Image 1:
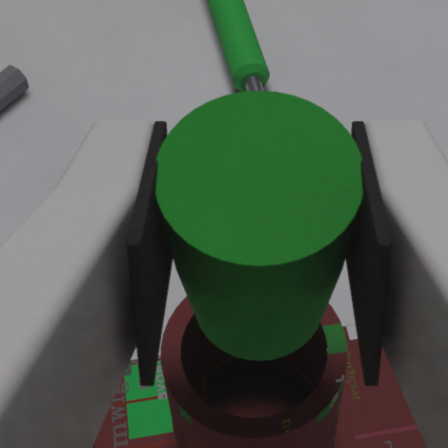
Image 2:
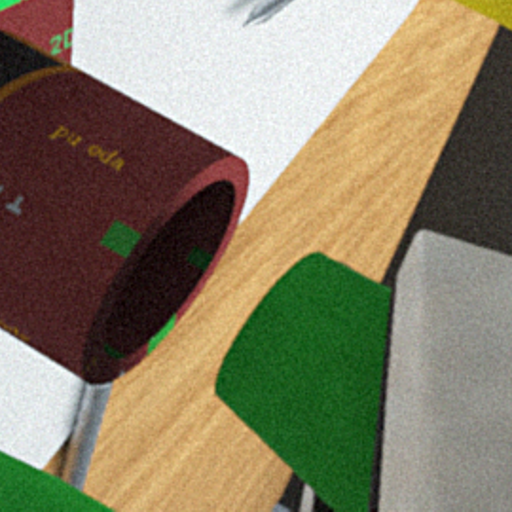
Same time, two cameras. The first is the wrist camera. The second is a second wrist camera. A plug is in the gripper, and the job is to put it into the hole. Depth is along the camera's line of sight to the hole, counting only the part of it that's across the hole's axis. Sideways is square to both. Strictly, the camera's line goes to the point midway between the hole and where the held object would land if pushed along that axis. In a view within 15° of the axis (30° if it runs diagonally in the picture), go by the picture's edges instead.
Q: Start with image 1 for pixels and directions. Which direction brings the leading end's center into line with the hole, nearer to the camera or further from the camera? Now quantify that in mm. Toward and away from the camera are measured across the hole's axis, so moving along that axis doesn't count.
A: Nearer, 1.0 mm

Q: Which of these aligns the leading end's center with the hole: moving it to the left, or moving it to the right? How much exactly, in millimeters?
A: Left, 1.0 mm

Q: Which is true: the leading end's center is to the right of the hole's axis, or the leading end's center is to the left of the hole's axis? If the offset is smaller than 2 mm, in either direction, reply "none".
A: none

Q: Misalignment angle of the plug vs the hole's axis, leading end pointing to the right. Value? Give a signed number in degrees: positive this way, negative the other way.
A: 0

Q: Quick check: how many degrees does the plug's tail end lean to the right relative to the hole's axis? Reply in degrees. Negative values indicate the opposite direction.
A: 0

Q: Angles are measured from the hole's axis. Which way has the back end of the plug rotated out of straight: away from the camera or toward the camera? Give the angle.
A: Toward the camera, 7°
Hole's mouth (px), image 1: (254, 347)
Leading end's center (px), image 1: (259, 297)
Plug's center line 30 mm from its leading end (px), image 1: (259, 204)
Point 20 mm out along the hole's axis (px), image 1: (253, 288)
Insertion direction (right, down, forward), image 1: [0.00, 0.65, 0.76]
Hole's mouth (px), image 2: (176, 266)
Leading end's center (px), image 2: (272, 322)
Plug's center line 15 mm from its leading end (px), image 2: (361, 386)
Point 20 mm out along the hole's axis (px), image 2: (300, 338)
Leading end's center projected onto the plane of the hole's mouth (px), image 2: (179, 268)
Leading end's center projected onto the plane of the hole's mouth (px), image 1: (259, 343)
